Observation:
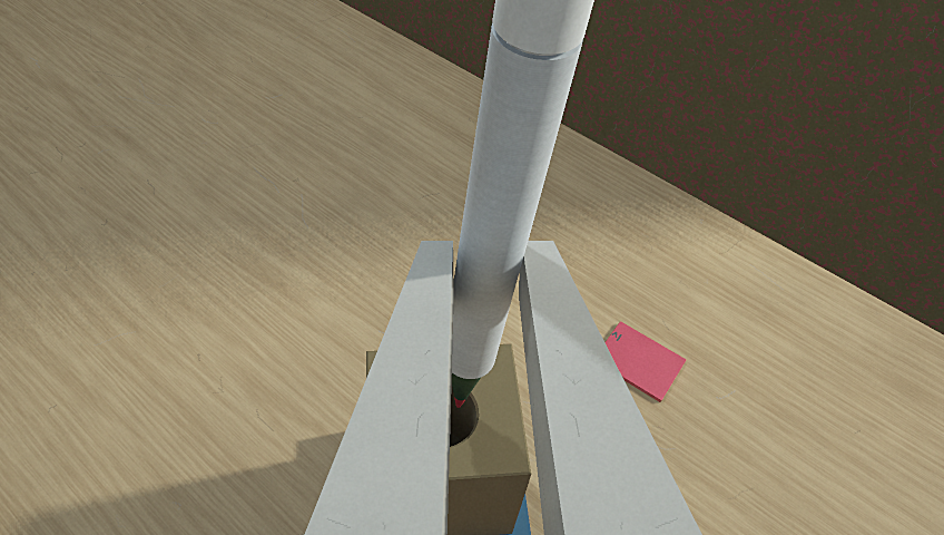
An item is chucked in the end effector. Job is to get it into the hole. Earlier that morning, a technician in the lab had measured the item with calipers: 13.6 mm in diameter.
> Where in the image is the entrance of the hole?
(440, 412)

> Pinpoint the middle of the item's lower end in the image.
(458, 405)

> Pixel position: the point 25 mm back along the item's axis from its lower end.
(467, 363)

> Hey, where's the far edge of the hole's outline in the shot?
(442, 380)

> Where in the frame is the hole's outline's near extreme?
(438, 446)

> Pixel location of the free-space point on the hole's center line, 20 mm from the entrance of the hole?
(441, 379)

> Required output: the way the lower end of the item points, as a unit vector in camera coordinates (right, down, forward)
[-0.10, 0.60, 0.79]

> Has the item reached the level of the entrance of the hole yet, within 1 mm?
Yes

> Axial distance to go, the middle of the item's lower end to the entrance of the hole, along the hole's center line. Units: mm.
0 mm

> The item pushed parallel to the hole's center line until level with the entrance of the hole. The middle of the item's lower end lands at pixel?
(458, 405)

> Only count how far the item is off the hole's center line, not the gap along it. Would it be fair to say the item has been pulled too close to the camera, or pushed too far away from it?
pushed

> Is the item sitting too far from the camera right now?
Yes

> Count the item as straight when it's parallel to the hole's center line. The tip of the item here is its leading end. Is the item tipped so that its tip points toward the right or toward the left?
Its tip points toward the left.

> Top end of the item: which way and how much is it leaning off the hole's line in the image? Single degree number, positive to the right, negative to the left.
3°

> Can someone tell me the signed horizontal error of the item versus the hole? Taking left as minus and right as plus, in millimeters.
+5 mm

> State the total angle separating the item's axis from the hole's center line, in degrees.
3°
